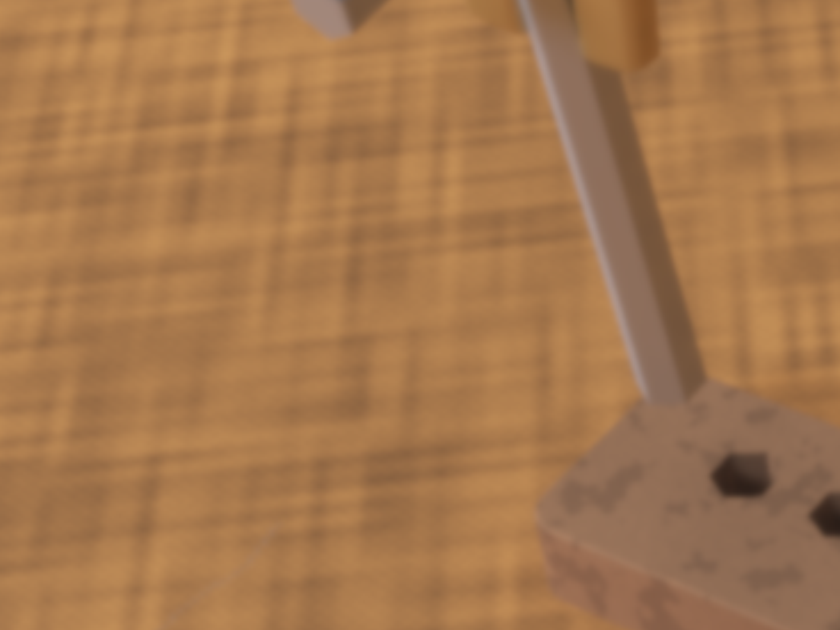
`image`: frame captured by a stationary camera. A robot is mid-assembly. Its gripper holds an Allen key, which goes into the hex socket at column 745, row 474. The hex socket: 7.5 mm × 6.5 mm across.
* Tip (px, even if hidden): (673, 384)
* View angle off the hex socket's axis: 48 deg
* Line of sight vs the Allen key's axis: 44 deg
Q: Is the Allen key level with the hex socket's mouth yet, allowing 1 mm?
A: No
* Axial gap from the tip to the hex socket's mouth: 16 mm
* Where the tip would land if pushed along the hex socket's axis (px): (692, 503)
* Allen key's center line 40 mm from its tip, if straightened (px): (620, 46)
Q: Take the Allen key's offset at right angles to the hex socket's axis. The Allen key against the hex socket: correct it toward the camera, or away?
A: away
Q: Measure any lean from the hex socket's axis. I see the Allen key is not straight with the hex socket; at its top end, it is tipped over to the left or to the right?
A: It is tipped to the left.
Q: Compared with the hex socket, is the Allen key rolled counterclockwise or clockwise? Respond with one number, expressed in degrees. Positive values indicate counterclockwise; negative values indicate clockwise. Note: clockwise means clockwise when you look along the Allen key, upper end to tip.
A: -2
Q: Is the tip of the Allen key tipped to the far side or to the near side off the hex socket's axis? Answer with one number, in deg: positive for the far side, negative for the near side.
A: 6
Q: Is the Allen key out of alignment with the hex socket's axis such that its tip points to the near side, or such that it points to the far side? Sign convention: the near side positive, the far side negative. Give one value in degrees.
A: -6
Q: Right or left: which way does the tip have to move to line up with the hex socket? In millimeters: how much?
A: Right, 6 mm
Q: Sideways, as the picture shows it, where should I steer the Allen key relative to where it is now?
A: Further right
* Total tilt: 8 deg
